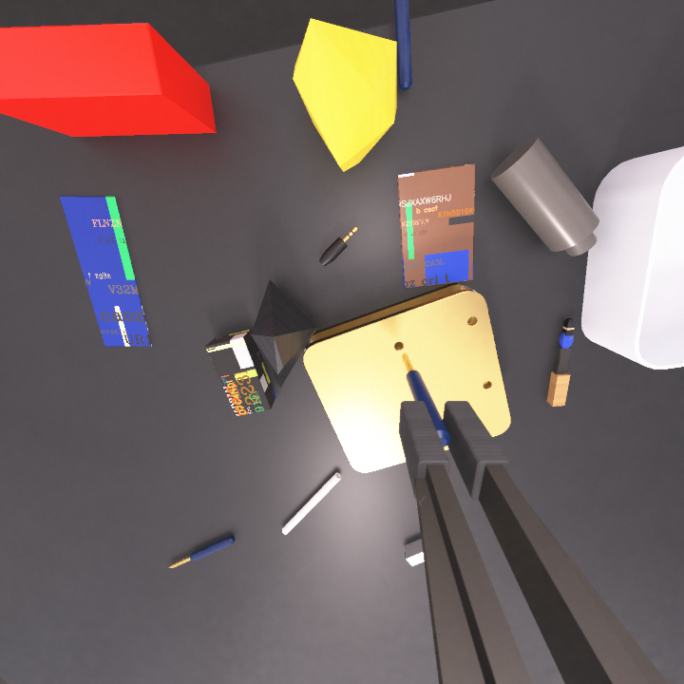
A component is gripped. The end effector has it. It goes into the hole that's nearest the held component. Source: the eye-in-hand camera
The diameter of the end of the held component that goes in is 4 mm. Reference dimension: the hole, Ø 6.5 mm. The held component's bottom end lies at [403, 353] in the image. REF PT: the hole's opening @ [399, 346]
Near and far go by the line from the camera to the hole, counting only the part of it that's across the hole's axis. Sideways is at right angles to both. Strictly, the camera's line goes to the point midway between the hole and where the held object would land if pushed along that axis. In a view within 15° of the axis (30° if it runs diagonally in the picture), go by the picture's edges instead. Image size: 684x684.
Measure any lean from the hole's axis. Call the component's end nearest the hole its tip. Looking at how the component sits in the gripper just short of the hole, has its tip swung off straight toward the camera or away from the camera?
Its tip has swung 2° away from the camera.
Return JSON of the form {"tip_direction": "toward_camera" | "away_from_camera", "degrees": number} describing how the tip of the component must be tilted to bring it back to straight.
{"tip_direction": "toward_camera", "degrees": 2}
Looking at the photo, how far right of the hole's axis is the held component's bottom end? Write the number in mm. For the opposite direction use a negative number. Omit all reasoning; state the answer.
1
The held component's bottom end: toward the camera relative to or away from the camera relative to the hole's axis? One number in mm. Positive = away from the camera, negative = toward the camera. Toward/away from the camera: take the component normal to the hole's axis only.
-2
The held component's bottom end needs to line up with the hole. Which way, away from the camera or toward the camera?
Away
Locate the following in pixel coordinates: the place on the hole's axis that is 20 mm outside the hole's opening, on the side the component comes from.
[403, 357]
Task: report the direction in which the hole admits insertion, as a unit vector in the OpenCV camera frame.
[0.00, -0.35, 0.94]
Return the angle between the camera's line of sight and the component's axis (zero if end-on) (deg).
23
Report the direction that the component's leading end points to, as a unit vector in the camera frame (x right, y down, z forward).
[0.02, -0.32, 0.95]
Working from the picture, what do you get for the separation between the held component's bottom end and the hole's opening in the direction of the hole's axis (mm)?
19
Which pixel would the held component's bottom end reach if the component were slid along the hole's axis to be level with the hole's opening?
[399, 343]
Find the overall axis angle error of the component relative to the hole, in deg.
2
